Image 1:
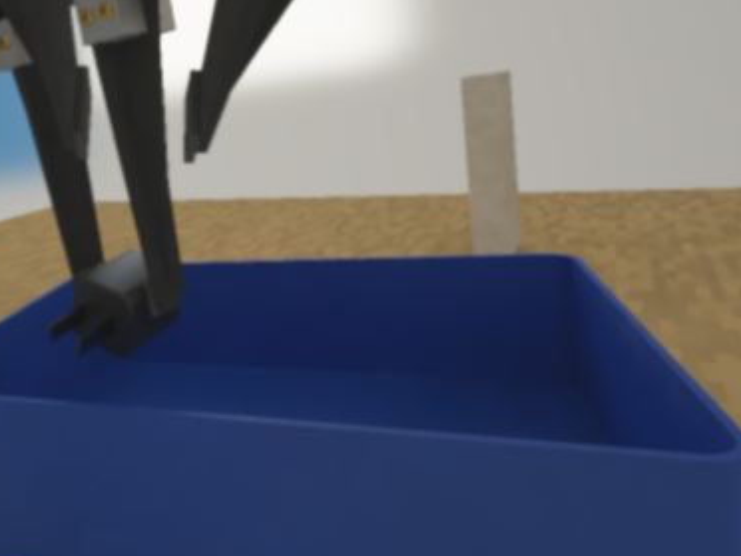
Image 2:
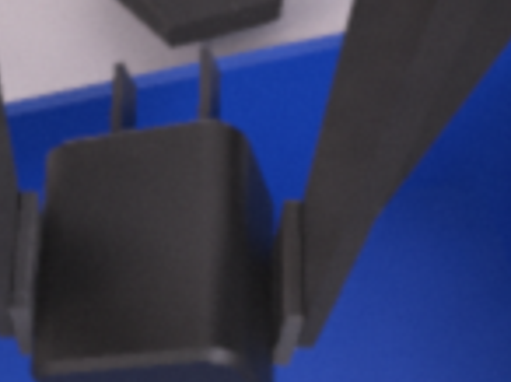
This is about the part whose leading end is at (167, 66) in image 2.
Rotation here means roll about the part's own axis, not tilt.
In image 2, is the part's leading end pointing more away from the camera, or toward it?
away

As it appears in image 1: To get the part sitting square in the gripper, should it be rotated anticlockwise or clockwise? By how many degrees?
18° anticlockwise

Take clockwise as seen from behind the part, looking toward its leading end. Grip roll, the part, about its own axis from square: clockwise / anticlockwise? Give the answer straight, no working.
anticlockwise

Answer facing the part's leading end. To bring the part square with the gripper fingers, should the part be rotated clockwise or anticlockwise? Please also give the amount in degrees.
18° anticlockwise
